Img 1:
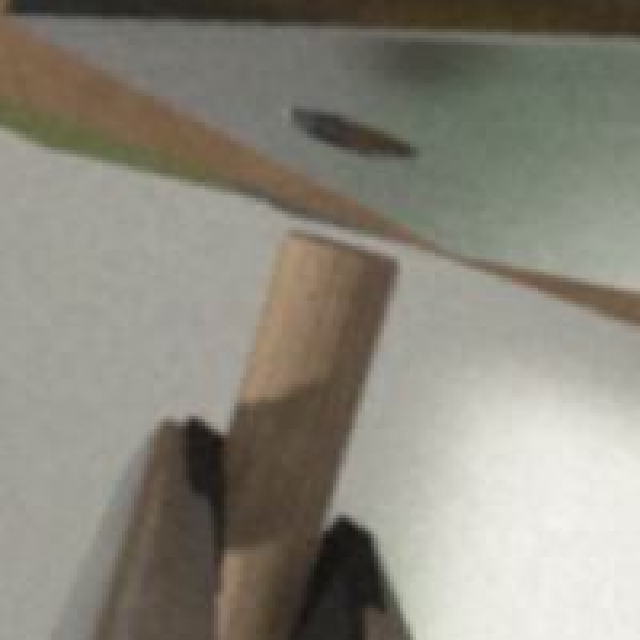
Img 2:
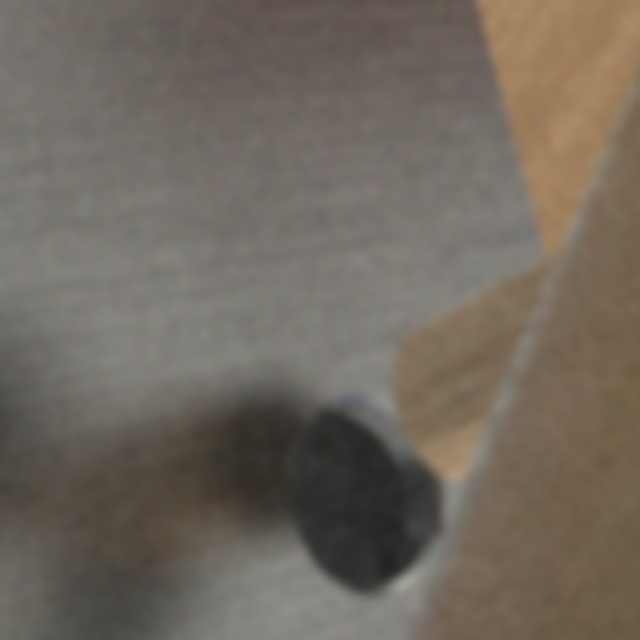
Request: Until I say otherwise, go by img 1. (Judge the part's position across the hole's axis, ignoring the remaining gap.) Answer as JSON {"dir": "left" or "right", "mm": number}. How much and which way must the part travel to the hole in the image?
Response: {"dir": "left", "mm": 2.6}

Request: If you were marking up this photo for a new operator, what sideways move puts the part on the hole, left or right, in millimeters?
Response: Left, 2.6 mm

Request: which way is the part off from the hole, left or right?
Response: right

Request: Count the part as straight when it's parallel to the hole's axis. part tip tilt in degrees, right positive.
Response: -3

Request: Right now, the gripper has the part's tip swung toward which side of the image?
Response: Left

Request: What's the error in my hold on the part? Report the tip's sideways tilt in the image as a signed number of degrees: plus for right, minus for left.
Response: -3°

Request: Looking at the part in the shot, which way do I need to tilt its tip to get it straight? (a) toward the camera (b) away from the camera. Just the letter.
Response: b

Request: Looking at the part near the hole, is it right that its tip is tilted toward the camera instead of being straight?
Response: Yes

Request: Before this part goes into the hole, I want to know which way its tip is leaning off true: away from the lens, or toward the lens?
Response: Toward the lens

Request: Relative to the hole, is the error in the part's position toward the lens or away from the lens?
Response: Away from the lens
